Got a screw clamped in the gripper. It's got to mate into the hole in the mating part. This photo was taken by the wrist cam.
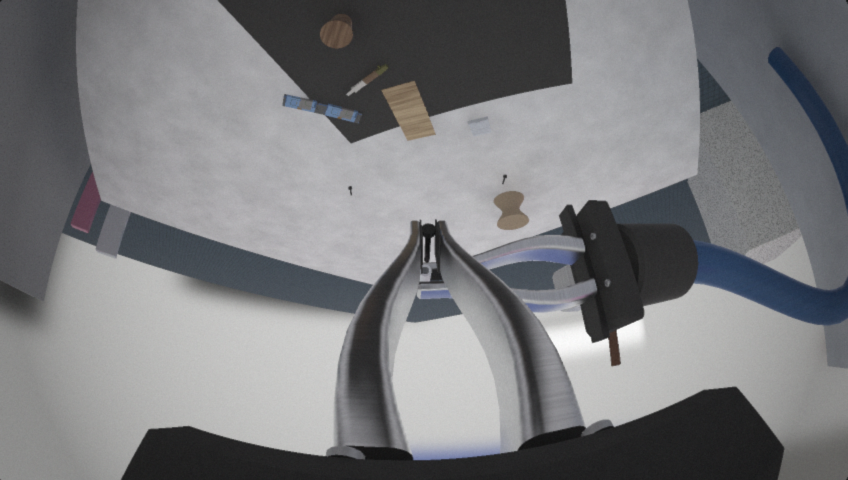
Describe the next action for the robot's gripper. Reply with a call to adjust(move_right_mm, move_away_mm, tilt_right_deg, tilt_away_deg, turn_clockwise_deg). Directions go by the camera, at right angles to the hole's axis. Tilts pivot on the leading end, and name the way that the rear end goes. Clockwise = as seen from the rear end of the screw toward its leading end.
adjust(-0.2, -1.0, 3, -15, 0)

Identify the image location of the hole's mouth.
(425, 270)

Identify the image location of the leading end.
(426, 260)

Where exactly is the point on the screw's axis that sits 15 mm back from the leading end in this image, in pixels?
(427, 240)

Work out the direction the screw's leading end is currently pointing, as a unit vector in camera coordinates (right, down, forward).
[-0.02, 0.69, 0.73]

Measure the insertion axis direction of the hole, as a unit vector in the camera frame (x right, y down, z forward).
[-0.05, 0.48, 0.88]

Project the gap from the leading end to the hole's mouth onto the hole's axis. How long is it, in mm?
11 mm
